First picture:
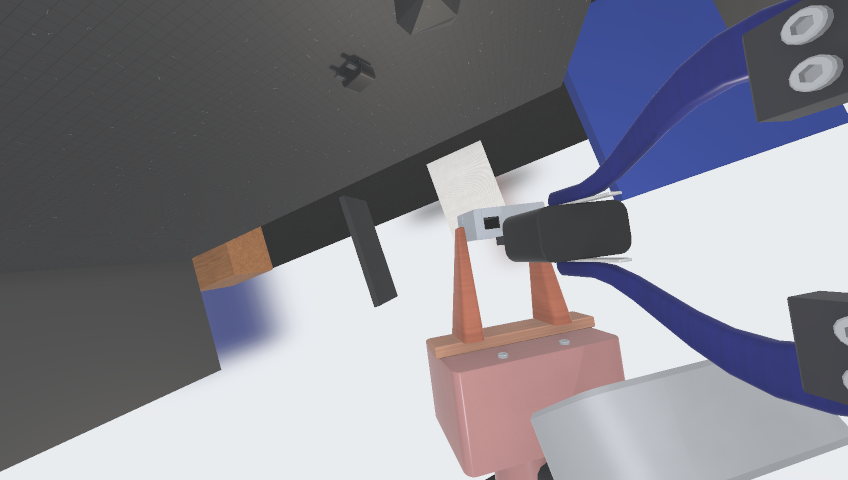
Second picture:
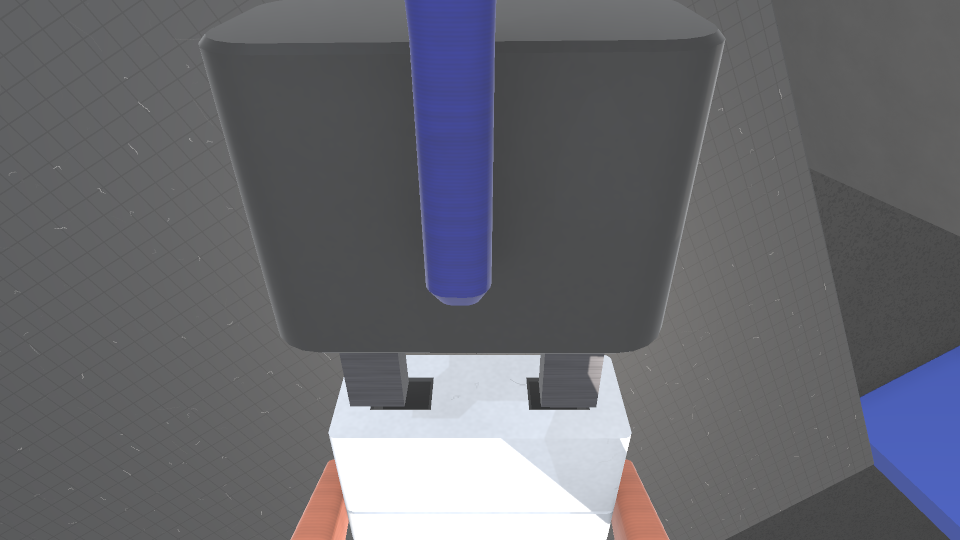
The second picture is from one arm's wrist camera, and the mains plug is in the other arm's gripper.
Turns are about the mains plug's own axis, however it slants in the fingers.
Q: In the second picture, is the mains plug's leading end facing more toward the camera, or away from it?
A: Away
